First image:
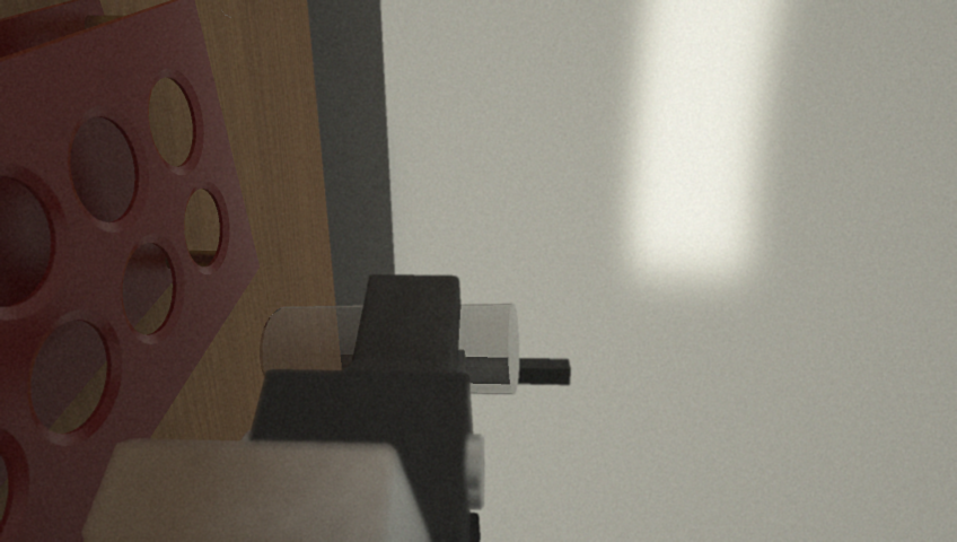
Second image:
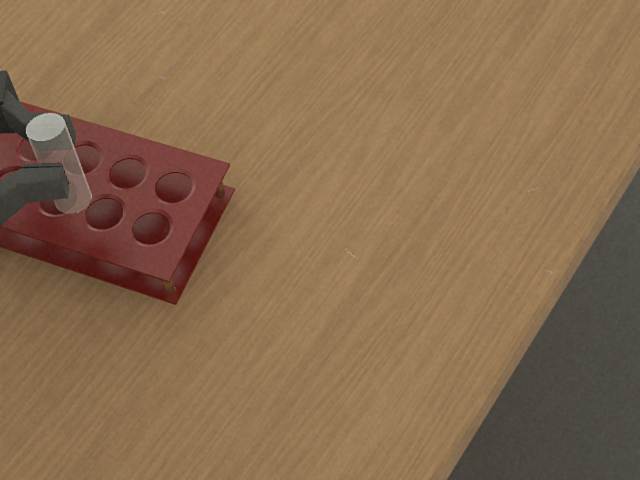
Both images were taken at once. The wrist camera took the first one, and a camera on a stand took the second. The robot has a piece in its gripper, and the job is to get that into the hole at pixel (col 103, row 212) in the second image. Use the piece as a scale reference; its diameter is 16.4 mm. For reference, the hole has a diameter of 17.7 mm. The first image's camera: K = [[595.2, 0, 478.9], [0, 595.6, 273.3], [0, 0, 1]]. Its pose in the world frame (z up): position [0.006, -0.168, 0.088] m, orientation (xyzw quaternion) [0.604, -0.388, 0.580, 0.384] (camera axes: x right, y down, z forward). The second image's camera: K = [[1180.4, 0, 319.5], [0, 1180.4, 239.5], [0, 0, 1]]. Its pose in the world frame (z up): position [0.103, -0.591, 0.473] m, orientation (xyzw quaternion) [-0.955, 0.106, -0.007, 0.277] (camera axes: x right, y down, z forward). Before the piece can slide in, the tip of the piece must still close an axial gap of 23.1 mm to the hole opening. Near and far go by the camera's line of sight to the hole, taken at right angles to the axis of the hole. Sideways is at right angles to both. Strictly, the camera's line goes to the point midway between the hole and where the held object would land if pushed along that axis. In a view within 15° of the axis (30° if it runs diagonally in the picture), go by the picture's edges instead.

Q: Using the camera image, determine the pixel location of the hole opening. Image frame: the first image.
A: [155, 288]
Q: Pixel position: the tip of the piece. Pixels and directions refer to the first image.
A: [280, 348]
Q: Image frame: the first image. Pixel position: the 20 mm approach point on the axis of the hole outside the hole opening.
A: [259, 290]
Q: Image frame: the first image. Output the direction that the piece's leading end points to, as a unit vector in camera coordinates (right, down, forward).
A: [-0.98, 0.02, 0.18]
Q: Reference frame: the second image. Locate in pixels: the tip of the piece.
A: [74, 201]
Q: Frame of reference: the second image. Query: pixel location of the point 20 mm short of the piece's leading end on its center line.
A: [62, 170]
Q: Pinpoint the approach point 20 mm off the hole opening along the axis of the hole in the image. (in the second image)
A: [94, 188]
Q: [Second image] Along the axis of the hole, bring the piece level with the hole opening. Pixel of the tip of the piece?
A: [85, 229]
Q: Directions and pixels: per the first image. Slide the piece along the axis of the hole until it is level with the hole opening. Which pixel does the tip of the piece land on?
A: [163, 346]
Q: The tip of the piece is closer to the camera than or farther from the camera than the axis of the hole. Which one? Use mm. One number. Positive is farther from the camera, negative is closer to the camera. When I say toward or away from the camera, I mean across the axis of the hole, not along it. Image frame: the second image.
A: -5.3
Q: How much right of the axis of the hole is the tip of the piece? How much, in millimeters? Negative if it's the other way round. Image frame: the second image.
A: -10.5
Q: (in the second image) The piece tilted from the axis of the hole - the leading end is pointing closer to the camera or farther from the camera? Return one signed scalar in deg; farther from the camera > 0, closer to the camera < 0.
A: -9
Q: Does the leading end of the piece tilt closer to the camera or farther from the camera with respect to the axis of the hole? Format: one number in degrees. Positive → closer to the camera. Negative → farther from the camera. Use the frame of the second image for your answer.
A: 9
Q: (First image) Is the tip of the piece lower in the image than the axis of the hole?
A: Yes
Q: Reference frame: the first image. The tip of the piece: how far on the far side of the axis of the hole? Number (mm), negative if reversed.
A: 3.7
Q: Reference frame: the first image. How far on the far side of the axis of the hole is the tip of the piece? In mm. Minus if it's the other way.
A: 3.7
